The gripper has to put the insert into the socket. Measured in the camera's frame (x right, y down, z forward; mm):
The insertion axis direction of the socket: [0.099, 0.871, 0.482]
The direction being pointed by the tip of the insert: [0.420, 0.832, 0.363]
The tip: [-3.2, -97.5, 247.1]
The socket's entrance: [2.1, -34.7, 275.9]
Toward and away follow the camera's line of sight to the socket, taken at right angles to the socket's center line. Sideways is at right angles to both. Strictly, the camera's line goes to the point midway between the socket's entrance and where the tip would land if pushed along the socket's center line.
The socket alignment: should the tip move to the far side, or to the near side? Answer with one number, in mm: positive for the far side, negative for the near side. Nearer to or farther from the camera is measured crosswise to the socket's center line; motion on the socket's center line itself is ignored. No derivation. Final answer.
-5.2
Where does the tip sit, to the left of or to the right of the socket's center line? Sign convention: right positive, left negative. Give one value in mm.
1.7
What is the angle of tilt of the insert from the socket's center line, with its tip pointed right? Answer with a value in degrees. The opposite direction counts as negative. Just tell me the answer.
19.0
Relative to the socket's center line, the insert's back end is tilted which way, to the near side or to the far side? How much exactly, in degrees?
5.7° to the far side
